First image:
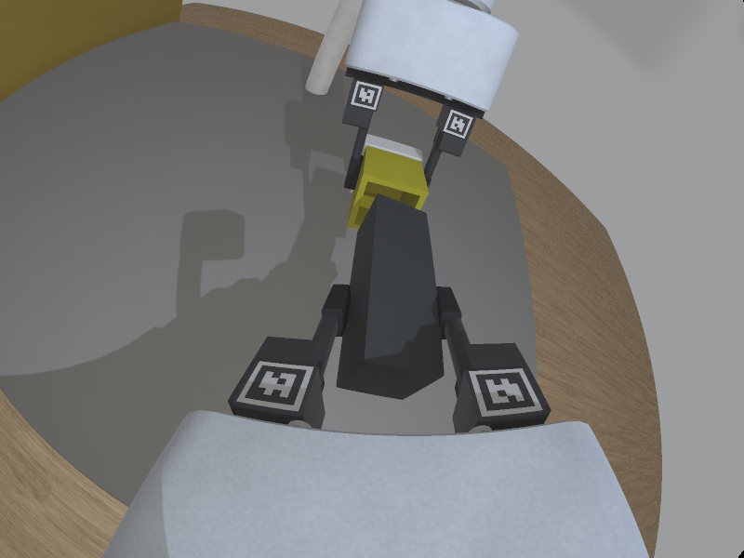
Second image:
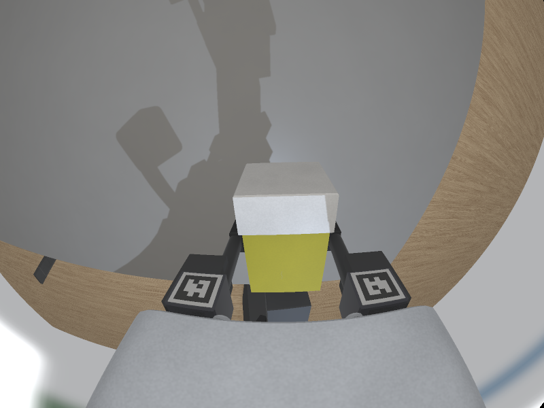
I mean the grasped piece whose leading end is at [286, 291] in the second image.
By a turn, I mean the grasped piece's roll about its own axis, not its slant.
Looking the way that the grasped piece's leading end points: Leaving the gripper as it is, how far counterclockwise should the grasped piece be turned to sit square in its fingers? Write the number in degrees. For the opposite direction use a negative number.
+25

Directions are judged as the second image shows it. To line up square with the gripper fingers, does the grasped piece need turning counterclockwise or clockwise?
Clockwise
